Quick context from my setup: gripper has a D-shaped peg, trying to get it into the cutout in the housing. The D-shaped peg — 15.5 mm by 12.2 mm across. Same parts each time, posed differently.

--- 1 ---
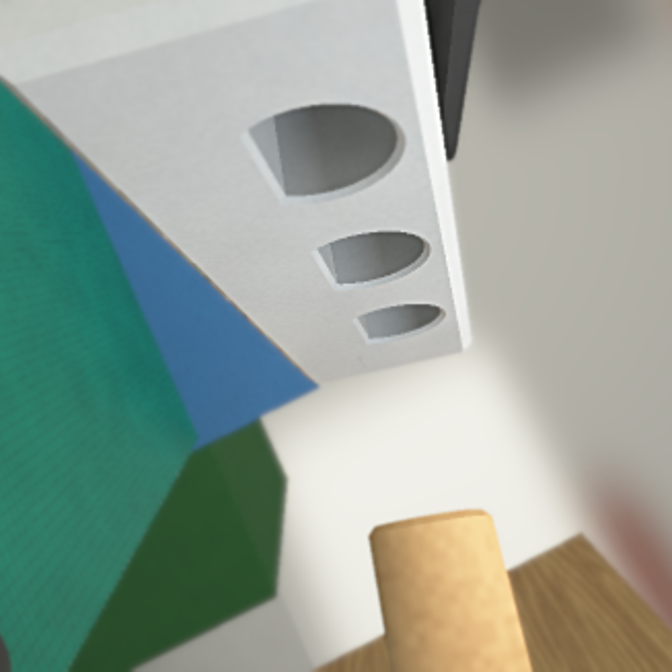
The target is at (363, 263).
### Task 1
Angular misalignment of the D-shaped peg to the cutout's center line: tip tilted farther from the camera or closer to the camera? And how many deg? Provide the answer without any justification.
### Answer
0°
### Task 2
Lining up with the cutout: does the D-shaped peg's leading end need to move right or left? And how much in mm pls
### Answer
0 mm
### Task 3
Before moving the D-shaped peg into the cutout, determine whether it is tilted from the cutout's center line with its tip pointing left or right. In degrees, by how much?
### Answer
0°
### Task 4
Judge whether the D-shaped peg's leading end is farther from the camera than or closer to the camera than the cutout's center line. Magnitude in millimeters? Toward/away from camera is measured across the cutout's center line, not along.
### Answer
0 mm

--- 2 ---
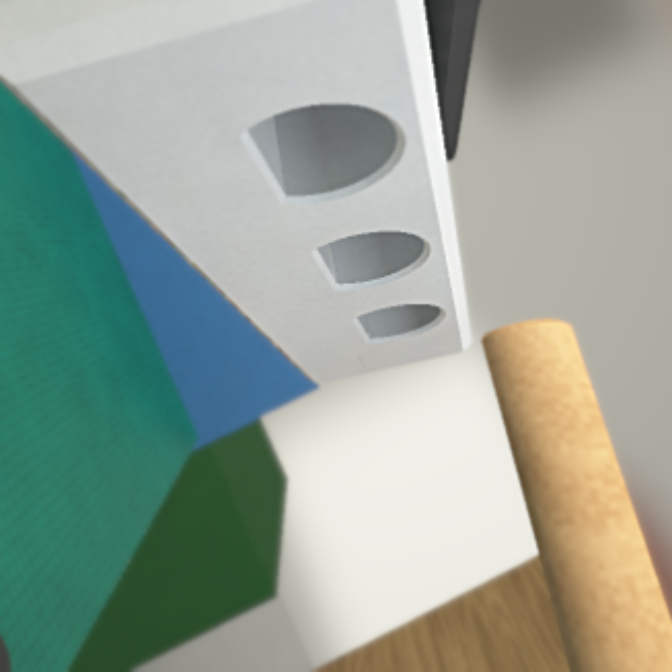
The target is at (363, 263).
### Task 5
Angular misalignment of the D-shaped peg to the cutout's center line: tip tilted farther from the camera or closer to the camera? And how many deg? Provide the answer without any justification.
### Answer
0°
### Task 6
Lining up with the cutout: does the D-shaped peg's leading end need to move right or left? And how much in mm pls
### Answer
left, 18 mm
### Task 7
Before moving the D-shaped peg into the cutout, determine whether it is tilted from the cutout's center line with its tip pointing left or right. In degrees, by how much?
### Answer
right, 1°
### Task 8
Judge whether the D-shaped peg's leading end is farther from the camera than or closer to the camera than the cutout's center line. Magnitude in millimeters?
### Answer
farther, 26 mm

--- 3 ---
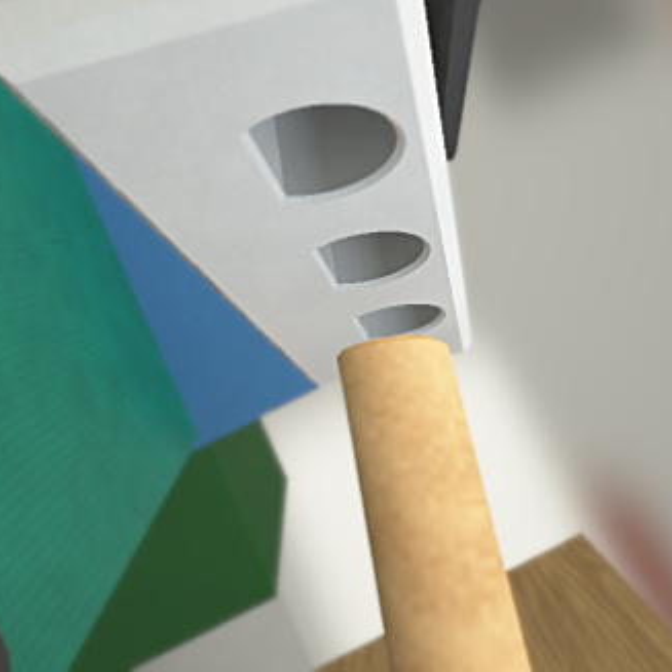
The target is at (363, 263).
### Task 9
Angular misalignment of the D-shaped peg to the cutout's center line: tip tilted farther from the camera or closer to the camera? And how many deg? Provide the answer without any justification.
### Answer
0°
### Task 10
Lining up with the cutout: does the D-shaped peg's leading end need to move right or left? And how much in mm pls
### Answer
0 mm
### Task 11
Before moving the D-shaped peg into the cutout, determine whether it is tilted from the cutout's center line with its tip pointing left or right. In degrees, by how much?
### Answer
0°
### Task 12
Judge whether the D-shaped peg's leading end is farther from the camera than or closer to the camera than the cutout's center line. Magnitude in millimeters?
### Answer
0 mm

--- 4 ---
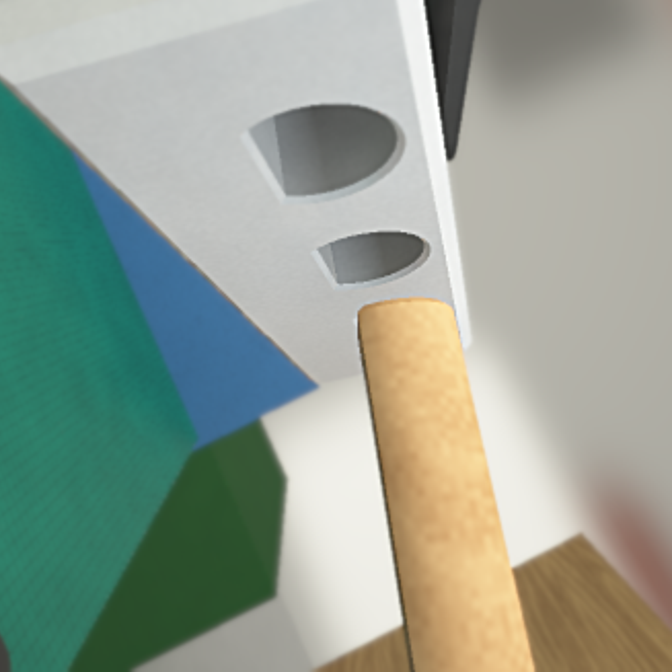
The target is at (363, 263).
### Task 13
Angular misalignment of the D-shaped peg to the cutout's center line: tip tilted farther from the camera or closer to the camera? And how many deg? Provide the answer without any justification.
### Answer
closer, 2°
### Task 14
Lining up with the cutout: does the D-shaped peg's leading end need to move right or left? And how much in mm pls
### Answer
left, 2 mm
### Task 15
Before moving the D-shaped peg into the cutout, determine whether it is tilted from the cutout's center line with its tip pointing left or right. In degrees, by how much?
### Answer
right, 2°
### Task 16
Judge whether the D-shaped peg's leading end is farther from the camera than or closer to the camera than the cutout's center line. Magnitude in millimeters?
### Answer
farther, 4 mm

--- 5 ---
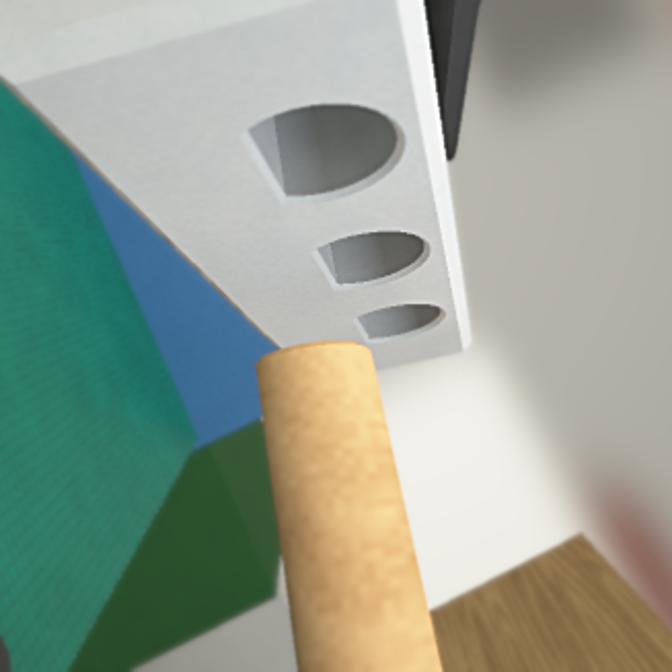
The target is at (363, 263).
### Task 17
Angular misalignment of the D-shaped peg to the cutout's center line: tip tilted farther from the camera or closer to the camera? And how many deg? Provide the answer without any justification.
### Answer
closer, 1°
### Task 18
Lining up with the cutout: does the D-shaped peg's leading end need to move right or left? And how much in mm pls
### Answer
right, 9 mm
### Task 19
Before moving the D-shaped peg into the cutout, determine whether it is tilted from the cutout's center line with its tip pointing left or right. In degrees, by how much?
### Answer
left, 2°
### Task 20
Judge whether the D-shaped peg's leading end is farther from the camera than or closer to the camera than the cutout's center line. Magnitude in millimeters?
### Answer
farther, 1 mm

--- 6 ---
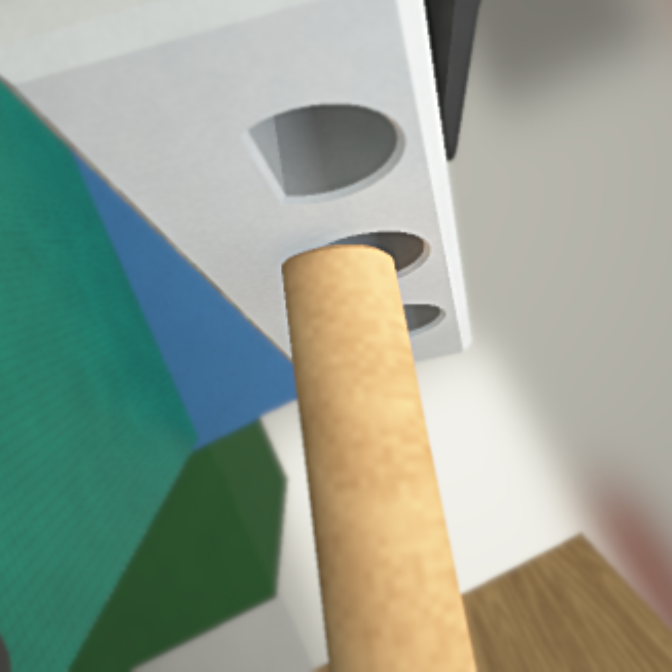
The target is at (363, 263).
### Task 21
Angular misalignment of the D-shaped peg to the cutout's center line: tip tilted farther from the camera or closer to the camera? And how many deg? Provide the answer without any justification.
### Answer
closer, 2°
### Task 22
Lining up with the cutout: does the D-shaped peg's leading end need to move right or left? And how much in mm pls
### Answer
right, 4 mm
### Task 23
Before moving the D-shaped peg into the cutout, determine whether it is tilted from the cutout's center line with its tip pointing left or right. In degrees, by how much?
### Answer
right, 1°
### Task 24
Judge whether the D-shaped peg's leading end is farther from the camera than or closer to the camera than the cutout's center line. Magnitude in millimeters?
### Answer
closer, 2 mm
